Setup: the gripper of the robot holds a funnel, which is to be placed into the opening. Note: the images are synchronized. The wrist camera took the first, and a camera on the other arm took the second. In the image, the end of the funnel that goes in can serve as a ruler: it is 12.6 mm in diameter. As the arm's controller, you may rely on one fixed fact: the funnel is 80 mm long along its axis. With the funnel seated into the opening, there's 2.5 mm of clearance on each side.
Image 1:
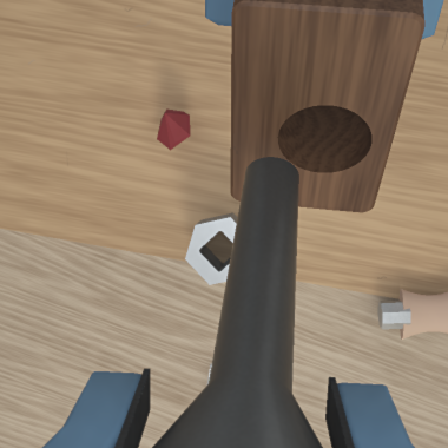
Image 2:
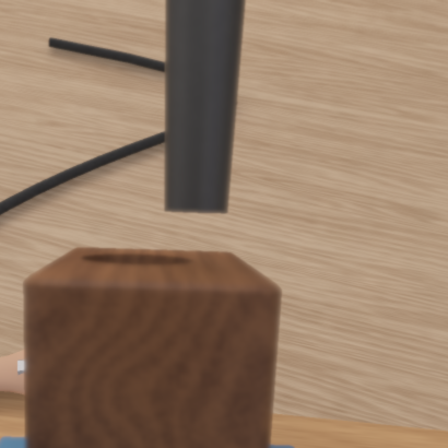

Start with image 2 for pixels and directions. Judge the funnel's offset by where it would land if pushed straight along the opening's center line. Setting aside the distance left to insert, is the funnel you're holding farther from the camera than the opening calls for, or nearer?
Farther
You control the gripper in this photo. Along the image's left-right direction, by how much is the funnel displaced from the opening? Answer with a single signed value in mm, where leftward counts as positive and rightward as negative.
-9 mm
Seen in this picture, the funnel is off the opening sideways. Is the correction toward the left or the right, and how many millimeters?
Toward the left, 9 mm
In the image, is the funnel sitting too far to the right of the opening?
Yes
